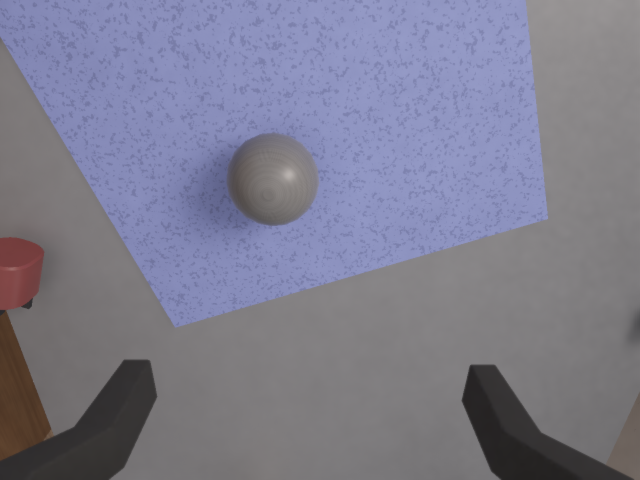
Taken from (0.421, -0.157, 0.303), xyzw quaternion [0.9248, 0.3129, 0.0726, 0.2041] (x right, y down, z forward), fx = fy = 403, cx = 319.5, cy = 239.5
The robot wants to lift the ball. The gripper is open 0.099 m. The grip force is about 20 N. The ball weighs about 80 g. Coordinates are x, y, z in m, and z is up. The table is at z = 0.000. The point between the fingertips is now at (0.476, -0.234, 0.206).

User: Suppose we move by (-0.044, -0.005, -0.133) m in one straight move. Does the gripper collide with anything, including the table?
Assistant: No

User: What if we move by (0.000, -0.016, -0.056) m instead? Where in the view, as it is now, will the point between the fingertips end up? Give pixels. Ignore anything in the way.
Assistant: (291, 312)

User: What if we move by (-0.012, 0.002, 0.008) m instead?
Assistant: (281, 381)

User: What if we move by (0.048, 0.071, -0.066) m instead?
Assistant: (497, 221)

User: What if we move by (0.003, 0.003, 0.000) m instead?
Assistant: (322, 380)
